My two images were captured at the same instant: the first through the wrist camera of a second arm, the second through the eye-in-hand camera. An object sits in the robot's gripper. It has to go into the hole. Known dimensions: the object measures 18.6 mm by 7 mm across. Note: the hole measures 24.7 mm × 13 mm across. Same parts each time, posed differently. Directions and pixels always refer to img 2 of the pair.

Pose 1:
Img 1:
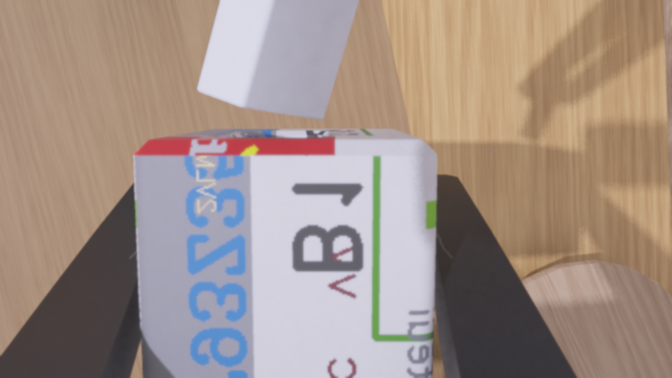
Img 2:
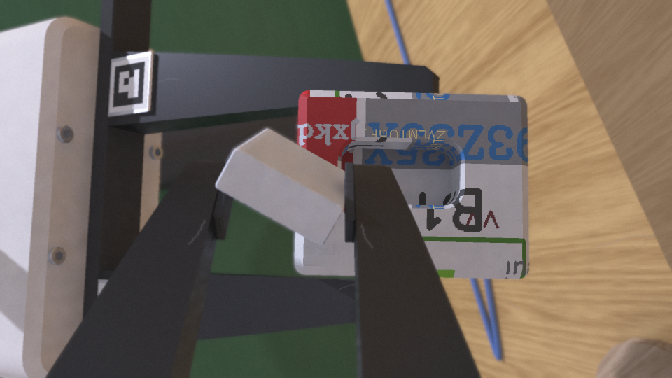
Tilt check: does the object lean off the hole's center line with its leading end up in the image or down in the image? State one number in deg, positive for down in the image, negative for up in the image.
-17
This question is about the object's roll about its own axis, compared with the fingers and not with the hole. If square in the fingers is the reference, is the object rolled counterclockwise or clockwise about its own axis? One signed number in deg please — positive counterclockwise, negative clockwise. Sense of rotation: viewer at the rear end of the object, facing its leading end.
-28

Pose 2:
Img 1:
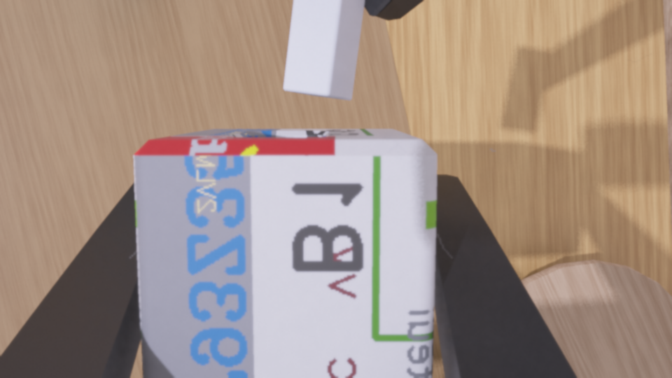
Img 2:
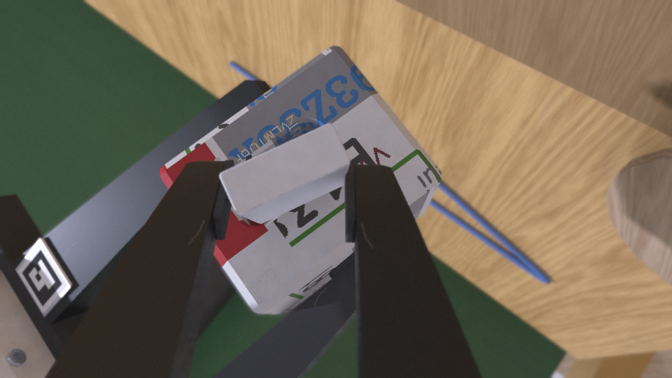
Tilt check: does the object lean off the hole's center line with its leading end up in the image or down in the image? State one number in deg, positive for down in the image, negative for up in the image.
-6
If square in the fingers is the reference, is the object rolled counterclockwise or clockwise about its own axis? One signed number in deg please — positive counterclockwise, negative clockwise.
+26

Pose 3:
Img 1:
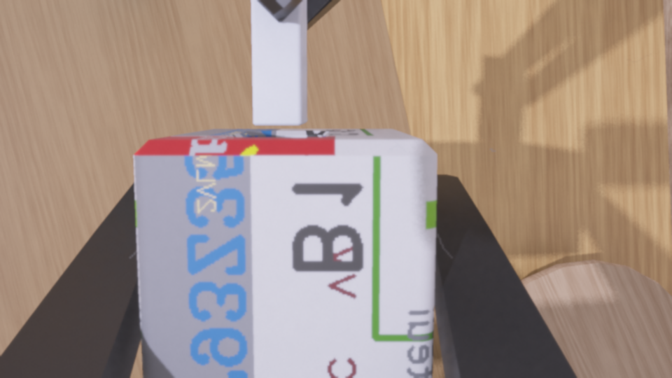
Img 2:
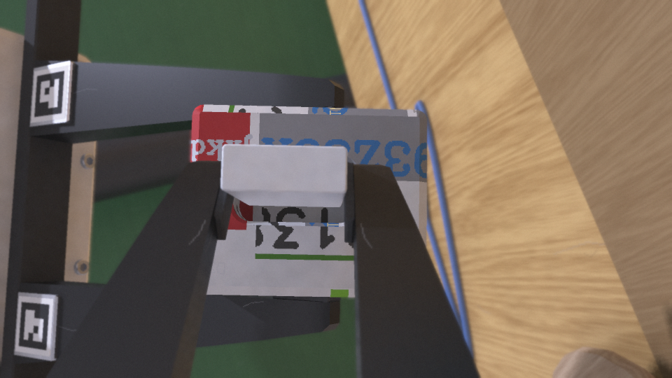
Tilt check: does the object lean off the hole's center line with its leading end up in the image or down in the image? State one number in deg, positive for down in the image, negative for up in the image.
0
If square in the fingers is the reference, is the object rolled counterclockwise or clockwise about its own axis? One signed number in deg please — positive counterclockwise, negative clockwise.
0
